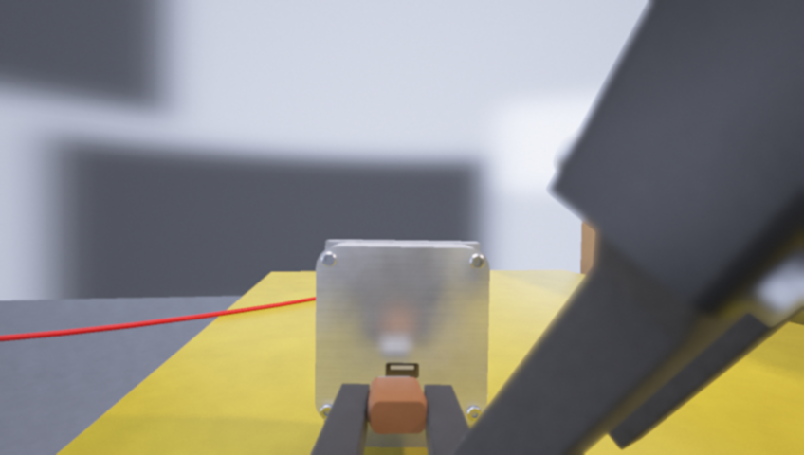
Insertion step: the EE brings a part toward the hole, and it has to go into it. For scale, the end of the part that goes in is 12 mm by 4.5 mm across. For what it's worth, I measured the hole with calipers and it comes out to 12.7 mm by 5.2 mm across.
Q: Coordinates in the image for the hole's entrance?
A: (402, 370)
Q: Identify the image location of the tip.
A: (393, 383)
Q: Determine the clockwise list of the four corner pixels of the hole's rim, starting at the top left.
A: (386, 363), (417, 364), (417, 377), (386, 376)
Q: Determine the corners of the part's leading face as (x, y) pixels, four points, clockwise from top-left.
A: (377, 376), (410, 376), (409, 389), (377, 389)
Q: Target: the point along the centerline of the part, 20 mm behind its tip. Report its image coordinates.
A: (395, 397)
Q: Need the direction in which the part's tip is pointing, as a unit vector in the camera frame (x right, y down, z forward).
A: [-0.05, 0.17, 0.98]
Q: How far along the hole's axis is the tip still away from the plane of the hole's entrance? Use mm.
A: 14 mm
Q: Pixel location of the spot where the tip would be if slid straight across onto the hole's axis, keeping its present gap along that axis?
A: (402, 385)
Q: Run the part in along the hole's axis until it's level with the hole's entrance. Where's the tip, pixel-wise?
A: (394, 367)
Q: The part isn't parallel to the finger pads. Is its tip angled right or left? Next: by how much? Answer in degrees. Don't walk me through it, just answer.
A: 2° left
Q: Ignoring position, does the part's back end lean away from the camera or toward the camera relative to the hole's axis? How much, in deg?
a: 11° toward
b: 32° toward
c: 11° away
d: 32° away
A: a
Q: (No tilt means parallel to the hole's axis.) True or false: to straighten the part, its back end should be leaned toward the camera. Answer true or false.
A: false
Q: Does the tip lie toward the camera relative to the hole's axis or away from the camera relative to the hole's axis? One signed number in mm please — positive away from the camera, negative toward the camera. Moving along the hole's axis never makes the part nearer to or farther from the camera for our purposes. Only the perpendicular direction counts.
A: -1
